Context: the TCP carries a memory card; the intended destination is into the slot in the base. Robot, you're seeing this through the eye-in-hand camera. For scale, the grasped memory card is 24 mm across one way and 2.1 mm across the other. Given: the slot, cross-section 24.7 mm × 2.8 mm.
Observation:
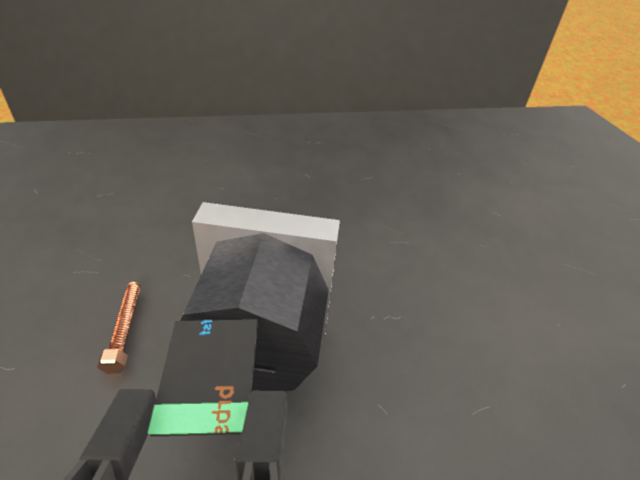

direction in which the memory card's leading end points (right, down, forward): [-0.03, -0.72, 0.69]
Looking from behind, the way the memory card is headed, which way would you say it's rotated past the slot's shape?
Counterclockwise.
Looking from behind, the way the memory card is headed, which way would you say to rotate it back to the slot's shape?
Clockwise.
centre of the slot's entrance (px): [239, 364]
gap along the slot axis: 3.7 mm
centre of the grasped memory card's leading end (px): [216, 321]
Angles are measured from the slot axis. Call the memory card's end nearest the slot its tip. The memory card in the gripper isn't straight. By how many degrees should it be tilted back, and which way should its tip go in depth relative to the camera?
2.4°, tip away from the camera
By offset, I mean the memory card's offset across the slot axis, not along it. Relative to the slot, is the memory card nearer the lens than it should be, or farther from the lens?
Nearer
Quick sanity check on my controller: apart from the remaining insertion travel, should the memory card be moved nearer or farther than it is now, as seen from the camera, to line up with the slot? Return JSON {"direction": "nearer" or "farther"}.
{"direction": "farther"}
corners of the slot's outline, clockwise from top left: [203, 357], [274, 367], [274, 372], [204, 361]
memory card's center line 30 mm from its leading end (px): [199, 425]
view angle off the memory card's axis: 58.4°
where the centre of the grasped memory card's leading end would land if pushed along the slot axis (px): [220, 311]
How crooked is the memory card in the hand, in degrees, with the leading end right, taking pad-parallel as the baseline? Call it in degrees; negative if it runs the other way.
-2.1
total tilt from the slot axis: 10.0°
